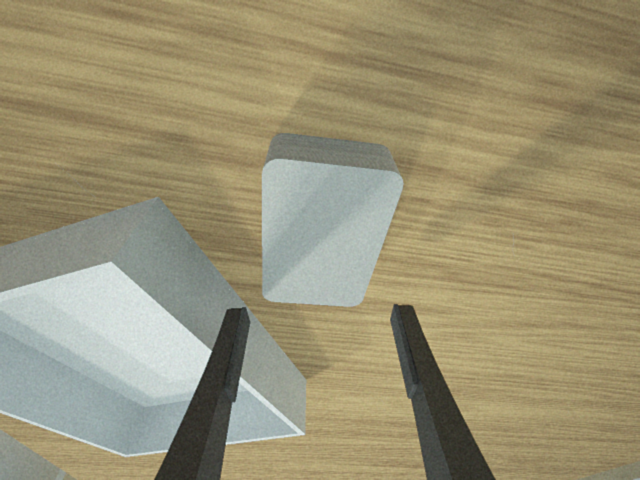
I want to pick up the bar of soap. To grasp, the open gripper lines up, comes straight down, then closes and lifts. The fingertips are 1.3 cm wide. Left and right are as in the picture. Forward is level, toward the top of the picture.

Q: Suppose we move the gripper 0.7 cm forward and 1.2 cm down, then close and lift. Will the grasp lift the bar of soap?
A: Yes.

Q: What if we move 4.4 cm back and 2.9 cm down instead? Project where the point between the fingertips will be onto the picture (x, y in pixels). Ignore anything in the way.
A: (319, 315)

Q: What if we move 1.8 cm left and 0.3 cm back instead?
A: (283, 317)

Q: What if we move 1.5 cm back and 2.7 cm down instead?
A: (319, 288)

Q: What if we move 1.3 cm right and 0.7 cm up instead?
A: (349, 325)

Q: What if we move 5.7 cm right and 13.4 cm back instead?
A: (393, 414)

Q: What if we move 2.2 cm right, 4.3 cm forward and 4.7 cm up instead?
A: (406, 363)

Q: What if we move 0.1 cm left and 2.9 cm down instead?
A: (317, 268)
